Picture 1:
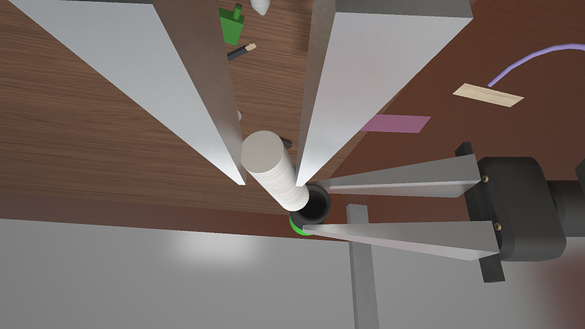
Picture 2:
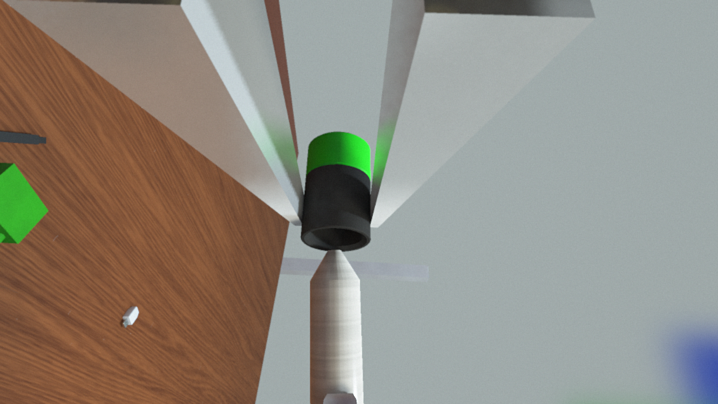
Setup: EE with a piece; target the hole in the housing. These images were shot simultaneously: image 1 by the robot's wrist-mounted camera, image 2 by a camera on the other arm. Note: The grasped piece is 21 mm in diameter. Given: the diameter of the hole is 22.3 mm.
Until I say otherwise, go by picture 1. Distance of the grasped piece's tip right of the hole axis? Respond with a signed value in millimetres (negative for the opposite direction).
-10
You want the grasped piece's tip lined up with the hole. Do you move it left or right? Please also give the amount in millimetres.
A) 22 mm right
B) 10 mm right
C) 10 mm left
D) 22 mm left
B
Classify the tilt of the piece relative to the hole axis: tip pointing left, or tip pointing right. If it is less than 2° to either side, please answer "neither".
right
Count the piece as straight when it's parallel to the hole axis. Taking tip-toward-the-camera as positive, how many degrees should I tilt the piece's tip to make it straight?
6.0 degrees
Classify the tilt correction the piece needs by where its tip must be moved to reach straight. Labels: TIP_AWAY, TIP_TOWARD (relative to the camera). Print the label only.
TIP_TOWARD
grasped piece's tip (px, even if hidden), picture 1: [297, 200]
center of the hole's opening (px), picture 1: [311, 202]
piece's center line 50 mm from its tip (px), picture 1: [280, 177]
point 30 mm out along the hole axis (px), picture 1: [315, 187]
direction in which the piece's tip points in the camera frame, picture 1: [0.20, 0.36, 0.91]
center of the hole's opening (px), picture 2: [335, 240]
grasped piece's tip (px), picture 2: [334, 250]
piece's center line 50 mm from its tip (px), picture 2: [336, 375]
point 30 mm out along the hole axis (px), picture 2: [332, 315]
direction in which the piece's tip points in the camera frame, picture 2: [-0.03, -0.97, 0.22]
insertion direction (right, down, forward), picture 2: [0.01, -0.89, 0.46]
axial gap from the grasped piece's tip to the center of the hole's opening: 1 mm
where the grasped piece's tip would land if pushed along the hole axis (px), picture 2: [334, 248]
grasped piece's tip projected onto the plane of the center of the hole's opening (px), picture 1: [297, 200]
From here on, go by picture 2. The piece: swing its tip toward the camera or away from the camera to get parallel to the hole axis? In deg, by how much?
away, 14.0°
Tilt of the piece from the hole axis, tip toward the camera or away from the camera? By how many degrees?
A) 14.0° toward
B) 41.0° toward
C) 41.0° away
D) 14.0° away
A
